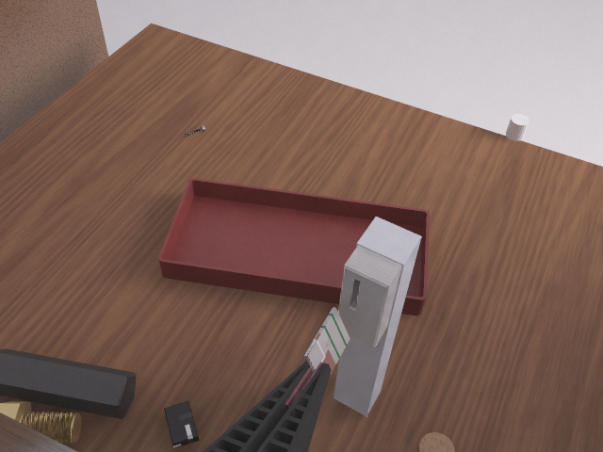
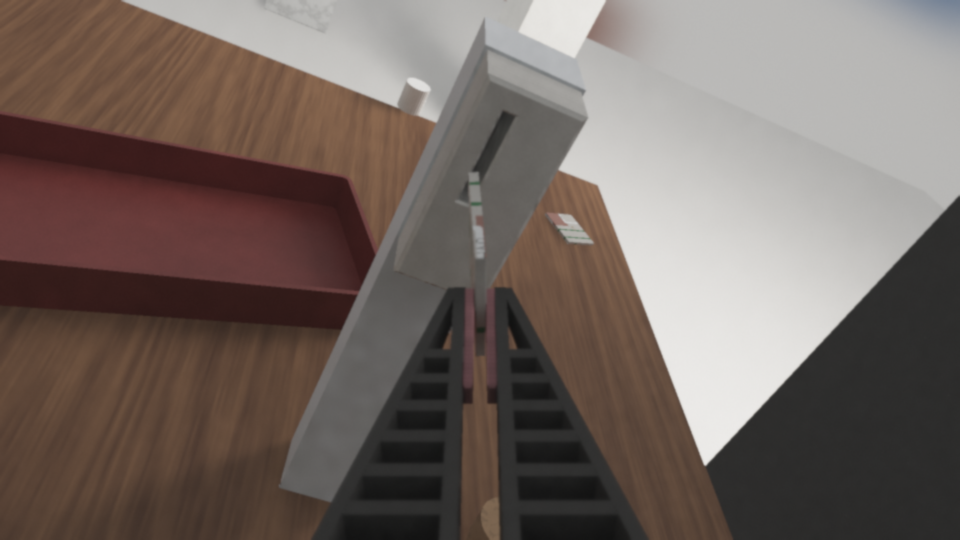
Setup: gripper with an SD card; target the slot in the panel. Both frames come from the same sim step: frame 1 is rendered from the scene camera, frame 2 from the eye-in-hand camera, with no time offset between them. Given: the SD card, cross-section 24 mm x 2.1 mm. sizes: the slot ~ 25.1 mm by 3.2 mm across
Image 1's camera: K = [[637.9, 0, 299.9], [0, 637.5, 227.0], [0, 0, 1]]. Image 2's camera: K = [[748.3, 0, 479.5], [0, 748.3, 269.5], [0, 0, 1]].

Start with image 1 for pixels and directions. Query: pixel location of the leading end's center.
(341, 323)

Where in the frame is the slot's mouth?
(354, 295)

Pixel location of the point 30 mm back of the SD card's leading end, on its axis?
(315, 368)

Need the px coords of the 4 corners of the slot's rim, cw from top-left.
(353, 279), (359, 281), (354, 309), (349, 307)

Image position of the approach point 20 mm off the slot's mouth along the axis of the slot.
(336, 322)

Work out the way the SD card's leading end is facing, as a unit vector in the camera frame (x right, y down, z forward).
[0.46, -0.65, 0.60]

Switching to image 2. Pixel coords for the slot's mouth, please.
(485, 160)

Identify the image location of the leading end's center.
(473, 219)

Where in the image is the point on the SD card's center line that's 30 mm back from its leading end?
(480, 303)

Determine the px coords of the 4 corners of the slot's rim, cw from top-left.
(502, 111), (515, 117), (469, 205), (457, 201)

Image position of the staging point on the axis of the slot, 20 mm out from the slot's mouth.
(486, 203)

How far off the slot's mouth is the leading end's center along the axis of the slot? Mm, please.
13.9 mm

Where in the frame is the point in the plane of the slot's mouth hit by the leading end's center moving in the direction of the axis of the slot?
(474, 189)

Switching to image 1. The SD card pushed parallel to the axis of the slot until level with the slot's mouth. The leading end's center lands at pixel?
(354, 304)

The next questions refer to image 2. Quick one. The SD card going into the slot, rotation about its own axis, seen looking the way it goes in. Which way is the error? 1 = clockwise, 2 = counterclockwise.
2

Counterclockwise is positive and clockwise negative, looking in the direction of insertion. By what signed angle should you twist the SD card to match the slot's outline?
-25°

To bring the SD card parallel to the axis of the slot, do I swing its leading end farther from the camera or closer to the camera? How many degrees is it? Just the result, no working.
Farther, 1°

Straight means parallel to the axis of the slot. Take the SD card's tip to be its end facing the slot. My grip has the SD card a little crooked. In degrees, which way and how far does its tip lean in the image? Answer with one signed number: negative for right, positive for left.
3°

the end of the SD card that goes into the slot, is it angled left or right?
left

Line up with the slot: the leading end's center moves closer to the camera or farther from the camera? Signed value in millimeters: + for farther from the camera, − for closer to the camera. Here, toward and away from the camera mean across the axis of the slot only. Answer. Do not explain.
-7.5

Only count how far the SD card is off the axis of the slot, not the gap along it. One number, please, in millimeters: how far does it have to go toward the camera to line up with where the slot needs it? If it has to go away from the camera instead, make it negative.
+7.5 mm
